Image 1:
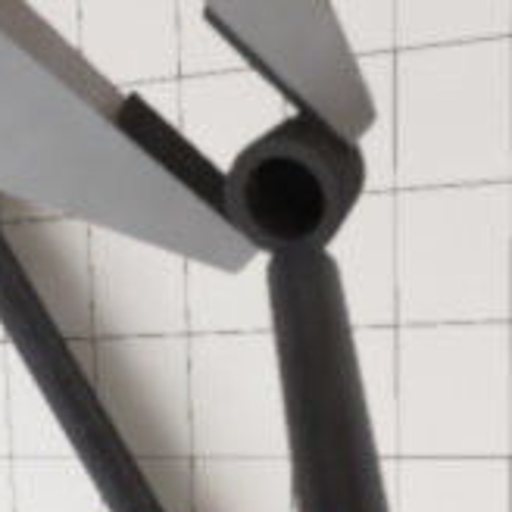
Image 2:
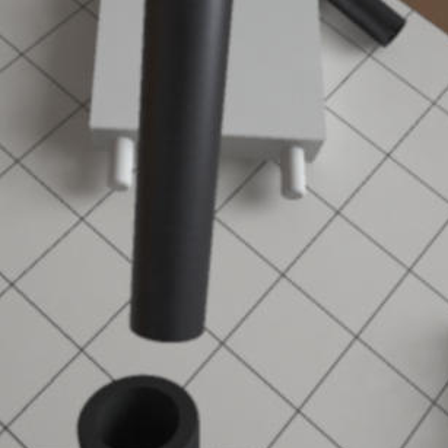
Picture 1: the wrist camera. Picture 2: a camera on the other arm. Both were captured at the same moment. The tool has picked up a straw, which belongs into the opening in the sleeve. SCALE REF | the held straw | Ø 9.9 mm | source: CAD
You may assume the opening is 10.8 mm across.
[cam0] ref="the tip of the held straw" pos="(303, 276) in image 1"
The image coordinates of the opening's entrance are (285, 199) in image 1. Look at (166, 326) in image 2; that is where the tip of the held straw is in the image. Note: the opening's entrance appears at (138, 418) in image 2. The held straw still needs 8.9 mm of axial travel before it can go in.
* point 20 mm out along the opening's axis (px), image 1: (261, 224)
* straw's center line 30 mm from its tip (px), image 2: (183, 87)
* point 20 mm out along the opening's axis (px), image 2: (126, 301)
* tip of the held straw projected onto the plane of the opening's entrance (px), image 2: (169, 373)
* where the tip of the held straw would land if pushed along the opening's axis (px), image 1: (311, 262)
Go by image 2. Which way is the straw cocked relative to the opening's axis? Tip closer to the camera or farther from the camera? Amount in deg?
closer, 19°
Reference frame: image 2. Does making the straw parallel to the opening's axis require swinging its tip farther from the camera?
yes
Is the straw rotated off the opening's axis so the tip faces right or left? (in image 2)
left
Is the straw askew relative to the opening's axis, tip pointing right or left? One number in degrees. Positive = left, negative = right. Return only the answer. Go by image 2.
7
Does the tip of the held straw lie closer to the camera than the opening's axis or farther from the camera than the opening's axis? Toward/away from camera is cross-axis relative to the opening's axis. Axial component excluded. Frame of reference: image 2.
farther
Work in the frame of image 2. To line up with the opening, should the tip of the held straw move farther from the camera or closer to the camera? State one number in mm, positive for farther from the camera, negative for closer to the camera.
-7.3
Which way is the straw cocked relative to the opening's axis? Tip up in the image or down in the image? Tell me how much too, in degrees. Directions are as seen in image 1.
up, 18°
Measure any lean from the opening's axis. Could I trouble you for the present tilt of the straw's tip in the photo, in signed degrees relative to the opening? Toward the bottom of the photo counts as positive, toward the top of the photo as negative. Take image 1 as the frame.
-18°
